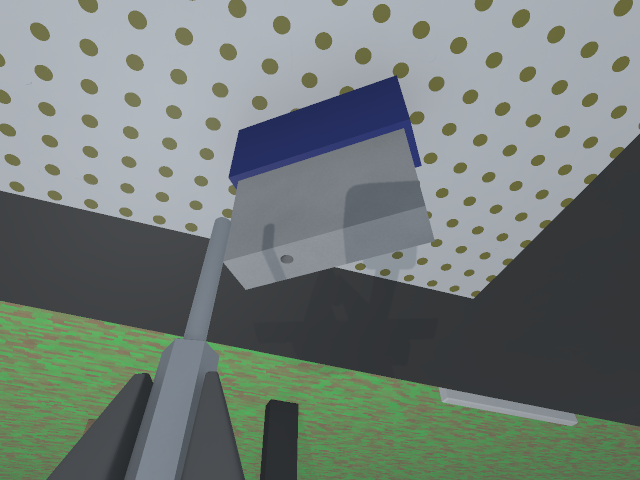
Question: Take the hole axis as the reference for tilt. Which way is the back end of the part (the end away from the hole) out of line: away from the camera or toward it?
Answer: Toward it
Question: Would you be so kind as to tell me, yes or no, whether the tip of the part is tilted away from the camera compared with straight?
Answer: Yes
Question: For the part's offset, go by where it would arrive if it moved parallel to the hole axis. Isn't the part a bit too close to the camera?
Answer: Yes
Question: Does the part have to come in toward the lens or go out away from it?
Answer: out
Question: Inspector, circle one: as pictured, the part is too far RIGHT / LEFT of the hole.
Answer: Left
